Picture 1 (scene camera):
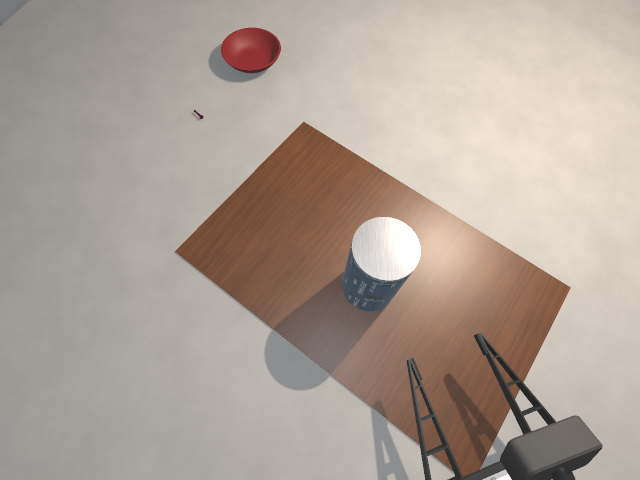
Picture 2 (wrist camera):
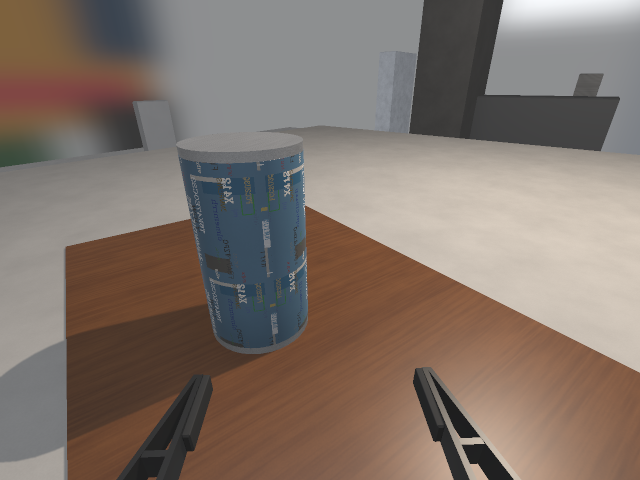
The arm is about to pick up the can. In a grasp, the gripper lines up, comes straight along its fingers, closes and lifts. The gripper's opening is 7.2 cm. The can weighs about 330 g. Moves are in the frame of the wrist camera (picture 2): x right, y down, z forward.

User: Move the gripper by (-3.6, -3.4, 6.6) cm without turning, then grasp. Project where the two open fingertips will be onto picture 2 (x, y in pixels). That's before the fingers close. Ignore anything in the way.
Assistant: (188, 269) and (316, 266)

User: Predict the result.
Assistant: A finger catches its edge, and pushes it aside.

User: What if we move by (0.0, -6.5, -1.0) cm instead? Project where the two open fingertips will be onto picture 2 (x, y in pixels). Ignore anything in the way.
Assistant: (201, 194) and (422, 190)

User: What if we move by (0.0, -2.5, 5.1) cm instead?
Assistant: (245, 289) and (385, 285)

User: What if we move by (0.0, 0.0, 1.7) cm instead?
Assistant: (225, 363) and (401, 357)

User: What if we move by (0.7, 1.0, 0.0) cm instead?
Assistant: (233, 409) and (434, 402)

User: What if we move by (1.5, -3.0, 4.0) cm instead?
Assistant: (271, 281) and (420, 277)

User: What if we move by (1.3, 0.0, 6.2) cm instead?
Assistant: (273, 331) and (404, 327)

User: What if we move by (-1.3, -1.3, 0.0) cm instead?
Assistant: (175, 345) and (377, 339)
